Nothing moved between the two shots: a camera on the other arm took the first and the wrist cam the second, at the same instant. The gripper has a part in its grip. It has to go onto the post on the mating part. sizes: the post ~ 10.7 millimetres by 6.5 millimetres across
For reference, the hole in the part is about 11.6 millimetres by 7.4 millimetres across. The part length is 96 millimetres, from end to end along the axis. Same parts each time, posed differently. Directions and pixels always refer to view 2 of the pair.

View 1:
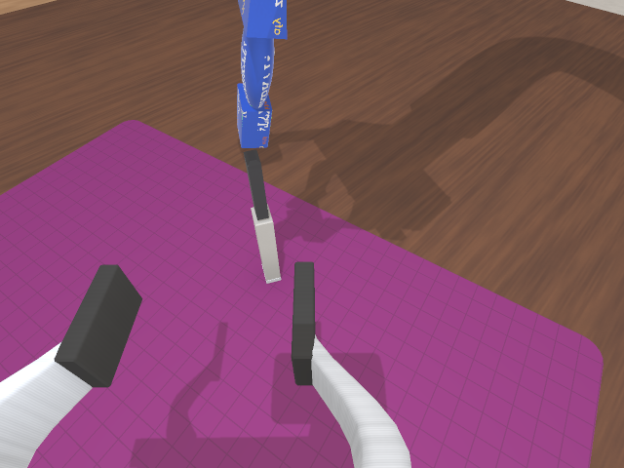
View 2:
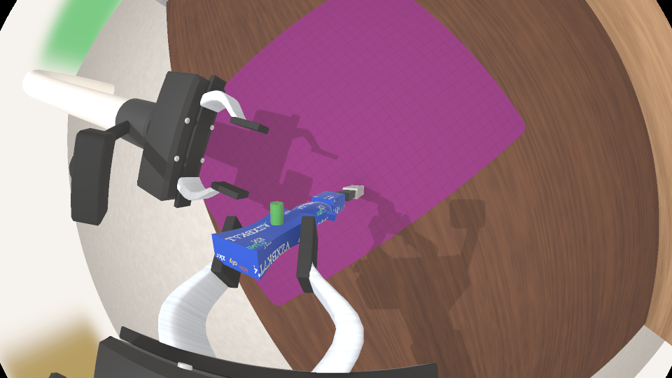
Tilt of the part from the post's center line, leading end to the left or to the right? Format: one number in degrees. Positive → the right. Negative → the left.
11
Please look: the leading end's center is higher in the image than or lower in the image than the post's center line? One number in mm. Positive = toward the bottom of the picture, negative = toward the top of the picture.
1.3
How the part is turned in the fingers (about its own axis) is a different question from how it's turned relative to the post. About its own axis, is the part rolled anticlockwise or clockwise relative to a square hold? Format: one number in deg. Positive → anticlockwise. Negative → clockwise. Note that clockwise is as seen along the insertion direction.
-4
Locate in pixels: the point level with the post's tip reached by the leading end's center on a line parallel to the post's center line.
(338, 198)

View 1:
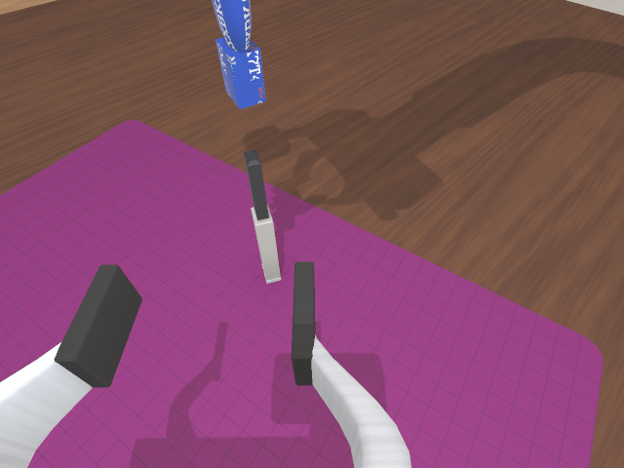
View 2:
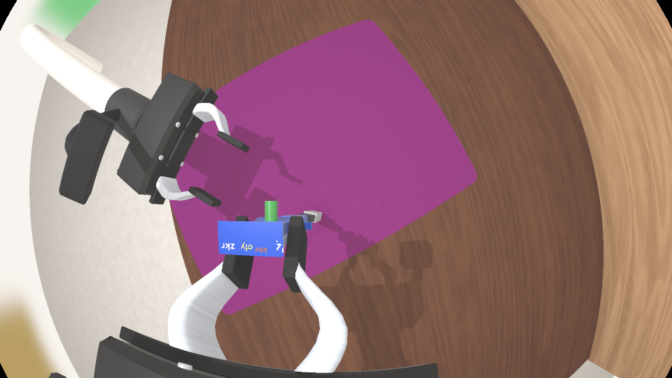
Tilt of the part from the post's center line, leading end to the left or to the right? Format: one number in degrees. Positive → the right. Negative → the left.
0
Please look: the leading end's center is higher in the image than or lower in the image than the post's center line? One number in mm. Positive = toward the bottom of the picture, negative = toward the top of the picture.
1.6
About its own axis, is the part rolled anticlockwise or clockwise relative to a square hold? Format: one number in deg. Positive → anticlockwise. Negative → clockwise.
0
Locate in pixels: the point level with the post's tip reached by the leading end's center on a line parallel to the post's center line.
(303, 220)

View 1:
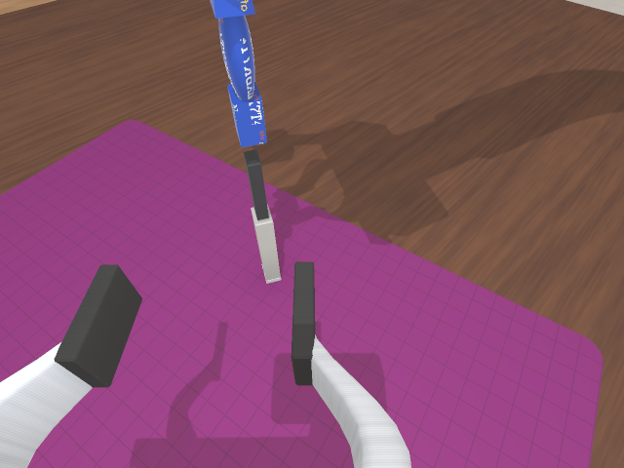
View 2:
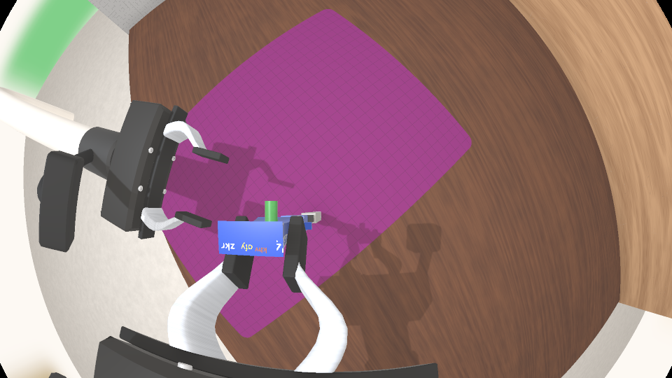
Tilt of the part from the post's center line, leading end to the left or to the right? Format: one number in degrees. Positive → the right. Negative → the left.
0
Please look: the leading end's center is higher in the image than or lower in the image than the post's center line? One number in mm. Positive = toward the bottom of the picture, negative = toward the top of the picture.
1.2
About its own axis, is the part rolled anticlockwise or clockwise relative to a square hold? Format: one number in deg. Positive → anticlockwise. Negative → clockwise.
0
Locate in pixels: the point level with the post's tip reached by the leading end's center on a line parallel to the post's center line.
(300, 221)
